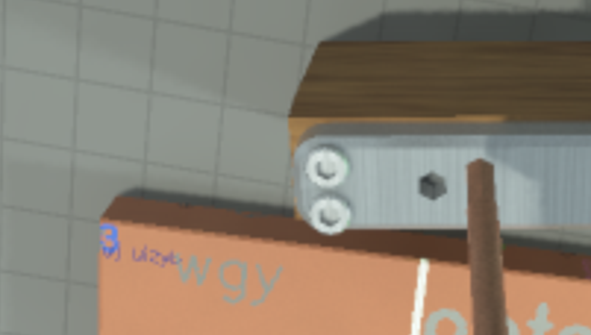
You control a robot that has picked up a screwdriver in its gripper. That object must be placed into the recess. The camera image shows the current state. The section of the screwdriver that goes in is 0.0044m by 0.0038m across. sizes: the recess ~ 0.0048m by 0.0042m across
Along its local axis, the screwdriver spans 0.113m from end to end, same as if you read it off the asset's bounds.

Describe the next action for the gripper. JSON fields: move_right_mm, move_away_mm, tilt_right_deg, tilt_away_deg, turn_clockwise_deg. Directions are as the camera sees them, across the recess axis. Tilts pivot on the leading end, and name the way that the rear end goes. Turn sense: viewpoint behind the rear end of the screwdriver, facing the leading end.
{"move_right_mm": -7.0, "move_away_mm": 6.4, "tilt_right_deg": -2, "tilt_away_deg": -11, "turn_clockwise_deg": 0}
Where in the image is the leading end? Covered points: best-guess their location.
(479, 169)
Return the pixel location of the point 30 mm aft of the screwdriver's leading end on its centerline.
(488, 302)
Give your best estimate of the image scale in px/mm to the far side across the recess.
6.1
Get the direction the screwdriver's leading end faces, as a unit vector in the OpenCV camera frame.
[-0.03, -0.70, 0.72]
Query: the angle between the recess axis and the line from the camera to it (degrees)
24°
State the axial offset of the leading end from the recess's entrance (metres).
0.0084 m
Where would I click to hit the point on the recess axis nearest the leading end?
(431, 209)
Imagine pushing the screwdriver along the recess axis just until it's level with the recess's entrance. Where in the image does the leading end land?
(479, 147)
